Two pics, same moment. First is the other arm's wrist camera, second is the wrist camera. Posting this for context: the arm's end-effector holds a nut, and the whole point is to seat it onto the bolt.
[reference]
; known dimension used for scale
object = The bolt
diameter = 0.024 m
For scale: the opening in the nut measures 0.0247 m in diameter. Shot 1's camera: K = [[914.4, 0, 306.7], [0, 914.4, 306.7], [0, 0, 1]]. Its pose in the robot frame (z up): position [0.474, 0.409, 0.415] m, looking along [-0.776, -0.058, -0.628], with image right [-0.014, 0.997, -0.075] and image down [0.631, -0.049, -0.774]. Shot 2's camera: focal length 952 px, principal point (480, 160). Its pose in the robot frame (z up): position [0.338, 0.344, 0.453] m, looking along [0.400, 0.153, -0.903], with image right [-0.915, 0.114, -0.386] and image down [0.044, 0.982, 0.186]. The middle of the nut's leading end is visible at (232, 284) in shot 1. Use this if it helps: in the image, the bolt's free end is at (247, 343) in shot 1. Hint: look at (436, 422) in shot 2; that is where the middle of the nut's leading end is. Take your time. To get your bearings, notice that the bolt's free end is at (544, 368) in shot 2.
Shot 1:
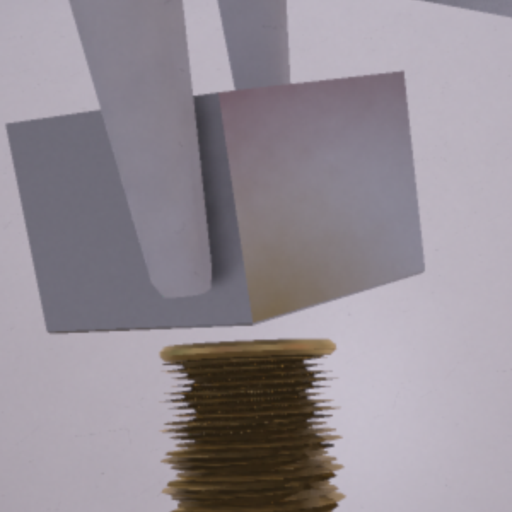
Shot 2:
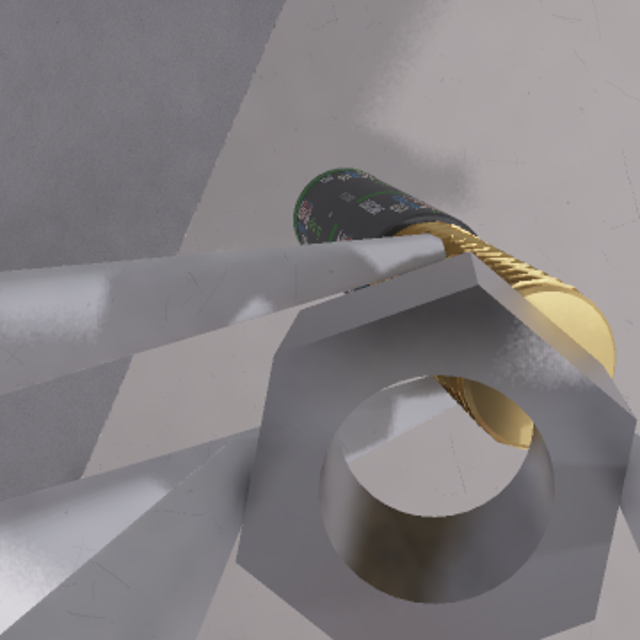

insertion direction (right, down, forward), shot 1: [0.05, 1.00, -0.07]
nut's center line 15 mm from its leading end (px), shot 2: (437, 469)
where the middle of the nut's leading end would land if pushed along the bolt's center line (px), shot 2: (422, 405)
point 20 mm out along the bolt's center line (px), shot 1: (241, 193)

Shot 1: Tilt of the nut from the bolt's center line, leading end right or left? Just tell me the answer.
right
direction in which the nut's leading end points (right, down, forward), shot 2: [-0.05, -0.08, 1.00]
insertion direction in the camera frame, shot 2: [-0.35, -0.10, 0.93]
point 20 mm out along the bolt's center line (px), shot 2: (613, 421)
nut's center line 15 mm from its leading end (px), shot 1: (211, 150)

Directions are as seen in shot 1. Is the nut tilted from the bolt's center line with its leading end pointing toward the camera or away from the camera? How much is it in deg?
16° away
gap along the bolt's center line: 6.0 mm

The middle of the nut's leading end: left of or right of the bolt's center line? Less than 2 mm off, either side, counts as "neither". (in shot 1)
neither

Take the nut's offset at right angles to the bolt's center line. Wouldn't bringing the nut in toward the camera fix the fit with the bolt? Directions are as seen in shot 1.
No

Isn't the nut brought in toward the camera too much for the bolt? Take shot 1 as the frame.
Yes
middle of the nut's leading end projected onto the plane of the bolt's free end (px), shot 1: (234, 338)
